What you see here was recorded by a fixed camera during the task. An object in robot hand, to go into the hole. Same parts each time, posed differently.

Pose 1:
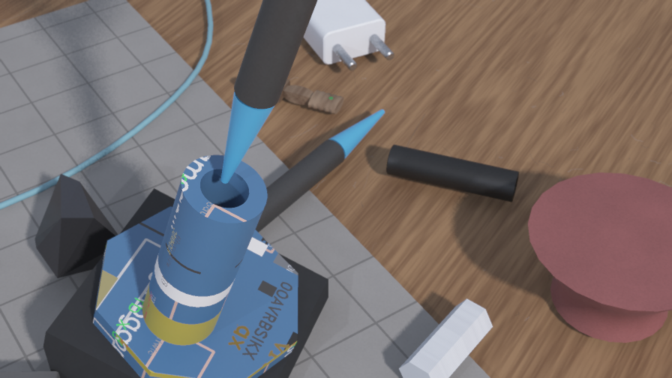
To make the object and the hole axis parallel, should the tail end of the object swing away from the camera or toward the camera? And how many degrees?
0°

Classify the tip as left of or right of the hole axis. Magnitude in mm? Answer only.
0.7 mm left
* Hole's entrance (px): [224, 188]
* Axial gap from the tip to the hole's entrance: 1.7 mm

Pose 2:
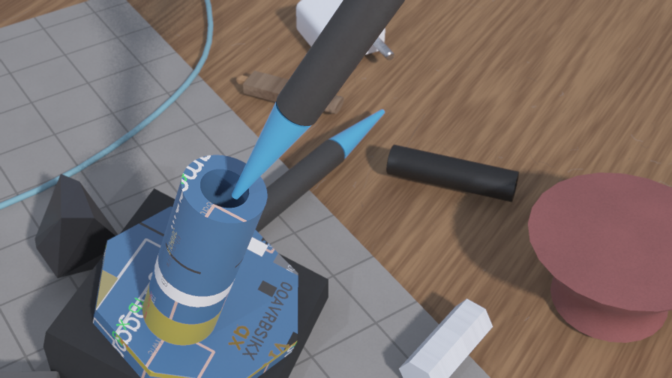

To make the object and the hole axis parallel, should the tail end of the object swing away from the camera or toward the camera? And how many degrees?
8° toward

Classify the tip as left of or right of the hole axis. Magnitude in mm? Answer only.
3.3 mm right
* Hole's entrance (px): [224, 188]
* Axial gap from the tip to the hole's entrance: 0.9 mm

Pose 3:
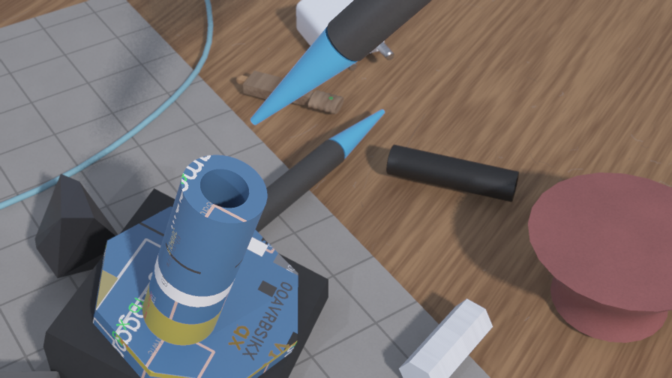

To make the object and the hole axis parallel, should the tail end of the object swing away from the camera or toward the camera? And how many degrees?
6° toward

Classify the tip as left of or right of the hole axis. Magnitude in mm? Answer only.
1.1 mm right
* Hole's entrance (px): [224, 188]
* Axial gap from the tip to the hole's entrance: 27.0 mm

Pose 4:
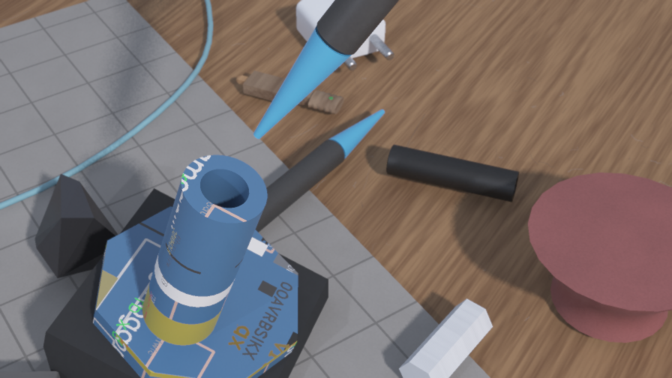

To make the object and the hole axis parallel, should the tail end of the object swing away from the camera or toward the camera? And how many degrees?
13° toward

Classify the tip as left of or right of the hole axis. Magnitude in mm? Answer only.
3.1 mm right
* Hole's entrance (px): [224, 188]
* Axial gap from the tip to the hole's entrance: 23.6 mm

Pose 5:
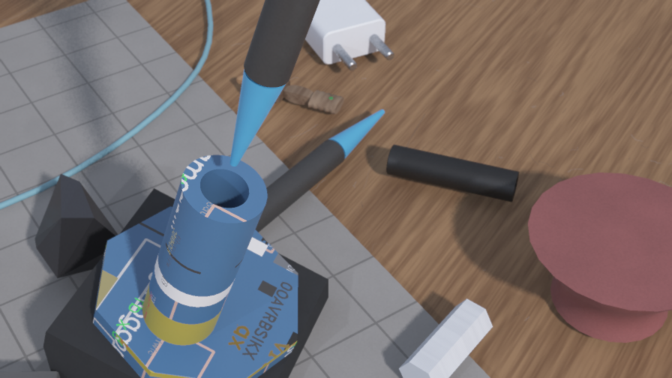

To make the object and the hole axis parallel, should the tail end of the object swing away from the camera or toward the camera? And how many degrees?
0°

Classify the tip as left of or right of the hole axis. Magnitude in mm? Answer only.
0.0 mm
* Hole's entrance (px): [224, 188]
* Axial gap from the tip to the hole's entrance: 10.3 mm

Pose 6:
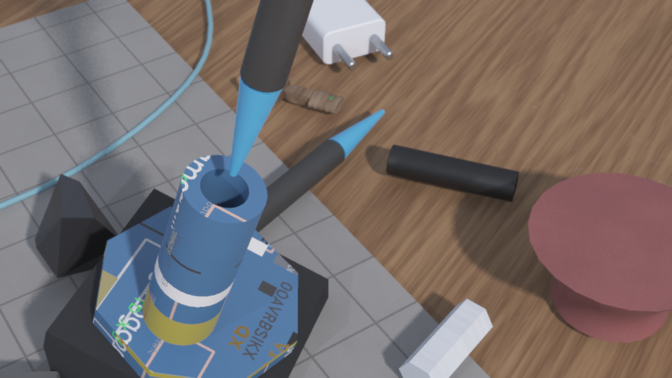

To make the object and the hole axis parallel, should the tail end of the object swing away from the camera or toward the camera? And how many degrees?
3° toward

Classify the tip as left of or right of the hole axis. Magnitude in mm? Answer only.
0.8 mm right
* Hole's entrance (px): [224, 188]
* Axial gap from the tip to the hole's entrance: 7.7 mm

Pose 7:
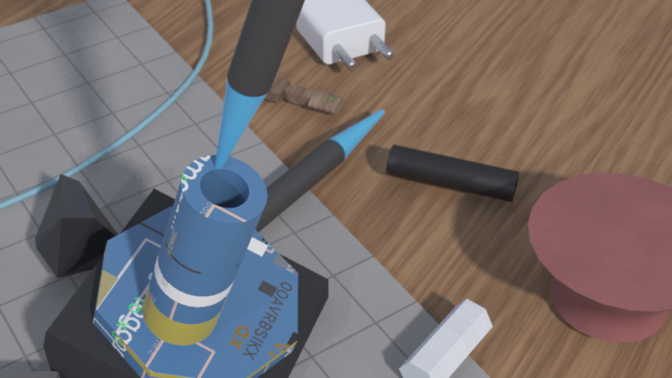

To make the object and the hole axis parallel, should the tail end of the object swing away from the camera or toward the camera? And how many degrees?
1° away

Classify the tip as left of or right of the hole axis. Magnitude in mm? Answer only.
3.5 mm left
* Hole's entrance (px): [224, 188]
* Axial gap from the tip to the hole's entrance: 0.2 mm

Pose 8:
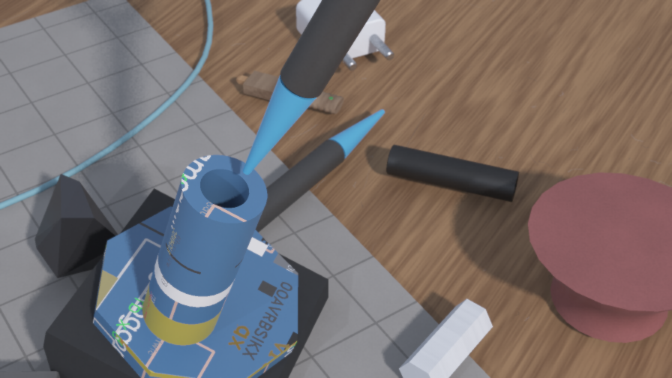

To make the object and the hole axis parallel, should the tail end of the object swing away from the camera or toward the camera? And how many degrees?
5° toward

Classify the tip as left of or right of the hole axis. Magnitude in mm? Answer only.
3.8 mm right
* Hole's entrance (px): [224, 188]
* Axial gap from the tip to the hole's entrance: 6.5 mm
